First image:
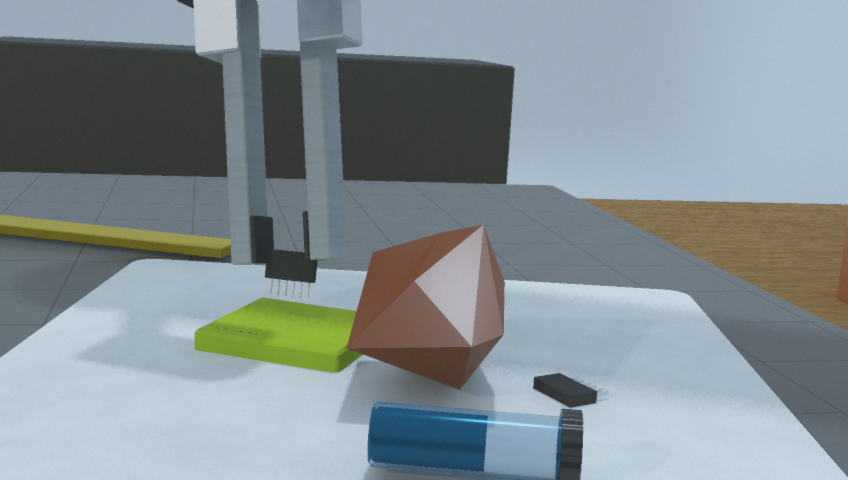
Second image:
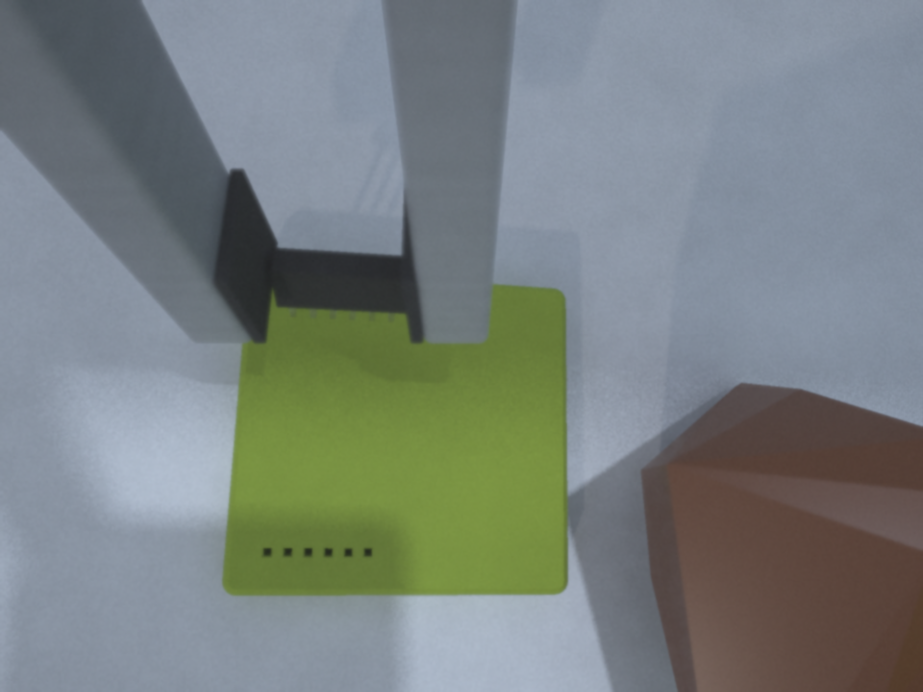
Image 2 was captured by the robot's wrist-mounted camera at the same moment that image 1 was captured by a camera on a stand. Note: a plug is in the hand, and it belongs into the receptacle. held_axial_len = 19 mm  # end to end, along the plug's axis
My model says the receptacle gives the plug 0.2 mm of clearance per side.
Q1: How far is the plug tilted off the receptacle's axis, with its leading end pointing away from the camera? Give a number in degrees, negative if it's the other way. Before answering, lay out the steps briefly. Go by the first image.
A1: If it were straight, the plug would be seen about 75° from end-on
It's seen about 87° from end-on
Its tail end leans 87 - 75 = 12° away from the camera, so its leading end points towards the camera
Final answer: -12
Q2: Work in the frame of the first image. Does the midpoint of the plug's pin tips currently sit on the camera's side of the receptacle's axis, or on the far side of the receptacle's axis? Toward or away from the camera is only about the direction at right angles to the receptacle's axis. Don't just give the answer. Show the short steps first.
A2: Leading end at (288, 296), receptacle at (237, 330)
Gap along the axis ≈ 4.7 mm
Pushed straight in, it lands at (288, 306)
Its miss has a component of 24.5 px away from the camera
Scale that way ≈ 0.67 px/mm
Offset = 24.5 / 0.67 = 36.6 mm
Final answer: far side
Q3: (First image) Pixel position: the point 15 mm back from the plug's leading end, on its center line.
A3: (291, 261)
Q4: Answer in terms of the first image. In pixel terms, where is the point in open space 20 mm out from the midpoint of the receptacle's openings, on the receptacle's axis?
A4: (238, 281)
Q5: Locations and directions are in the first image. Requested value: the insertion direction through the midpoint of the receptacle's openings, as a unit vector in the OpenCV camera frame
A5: [-0.06, 0.98, 0.20]
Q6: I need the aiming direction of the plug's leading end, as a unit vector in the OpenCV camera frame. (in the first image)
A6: [-0.10, 0.99, -0.01]
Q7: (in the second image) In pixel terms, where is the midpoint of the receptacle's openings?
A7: (318, 552)
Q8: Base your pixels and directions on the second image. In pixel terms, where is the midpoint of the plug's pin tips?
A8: (342, 316)
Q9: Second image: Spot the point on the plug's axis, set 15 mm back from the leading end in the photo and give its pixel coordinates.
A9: (343, 277)
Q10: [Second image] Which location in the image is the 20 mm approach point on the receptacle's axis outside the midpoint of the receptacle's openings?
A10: (315, 564)
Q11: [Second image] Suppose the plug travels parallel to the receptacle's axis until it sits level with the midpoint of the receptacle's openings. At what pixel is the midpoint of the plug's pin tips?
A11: (342, 322)
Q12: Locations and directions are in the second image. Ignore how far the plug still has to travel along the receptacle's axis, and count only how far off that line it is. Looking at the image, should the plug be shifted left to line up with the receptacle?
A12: Yes
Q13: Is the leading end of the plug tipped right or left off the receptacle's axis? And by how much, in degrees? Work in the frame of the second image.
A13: right, 1 degree
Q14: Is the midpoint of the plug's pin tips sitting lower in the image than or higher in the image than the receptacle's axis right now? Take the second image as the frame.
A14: higher
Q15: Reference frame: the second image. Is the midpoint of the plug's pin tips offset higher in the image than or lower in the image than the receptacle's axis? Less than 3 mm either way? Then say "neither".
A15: higher
